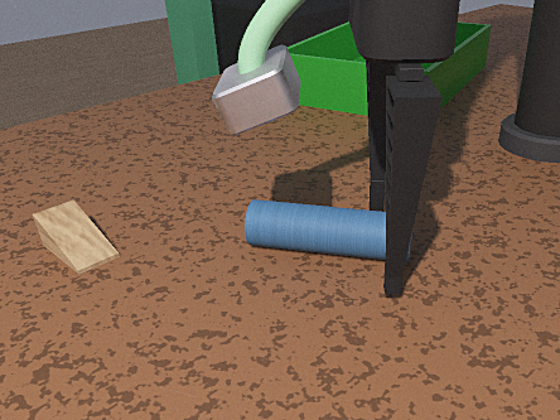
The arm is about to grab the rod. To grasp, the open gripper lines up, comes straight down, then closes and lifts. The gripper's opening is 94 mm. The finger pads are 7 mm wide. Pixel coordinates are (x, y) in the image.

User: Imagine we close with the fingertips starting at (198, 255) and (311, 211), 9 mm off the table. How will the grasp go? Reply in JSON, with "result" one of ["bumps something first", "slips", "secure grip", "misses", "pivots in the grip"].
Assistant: {"result": "slips"}
